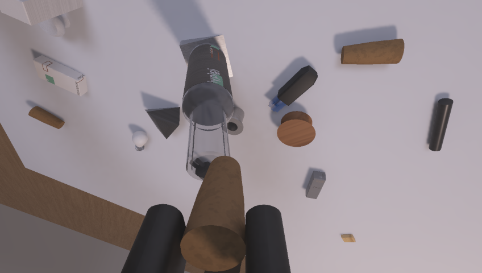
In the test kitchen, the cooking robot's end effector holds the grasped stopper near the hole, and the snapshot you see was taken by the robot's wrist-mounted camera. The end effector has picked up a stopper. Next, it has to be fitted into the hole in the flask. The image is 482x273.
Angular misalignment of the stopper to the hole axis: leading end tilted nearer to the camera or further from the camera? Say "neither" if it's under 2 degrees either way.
Further
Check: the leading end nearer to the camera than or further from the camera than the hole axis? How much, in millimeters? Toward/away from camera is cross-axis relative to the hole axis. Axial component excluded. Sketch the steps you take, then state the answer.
Leading end at (224, 169), hole at (209, 167)
Gap along the axis ≈ 9.1 mm
Pushed straight in, it lands at (223, 153)
Its miss has a component of 12.4 px nearer to the camera
Scale that way ≈ 1.47 px/mm
Offset = 12.4 / 1.47 = 8.4 mm
Answer: 8.4 mm nearer
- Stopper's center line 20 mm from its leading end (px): (220, 202)
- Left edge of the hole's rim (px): (191, 168)
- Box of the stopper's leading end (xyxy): [209, 155, 240, 182]
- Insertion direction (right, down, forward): [-0.12, -0.65, 0.75]
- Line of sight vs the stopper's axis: 33 degrees
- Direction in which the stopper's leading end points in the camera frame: [0.01, -0.40, 0.91]
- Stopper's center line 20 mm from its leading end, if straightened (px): (228, 213)
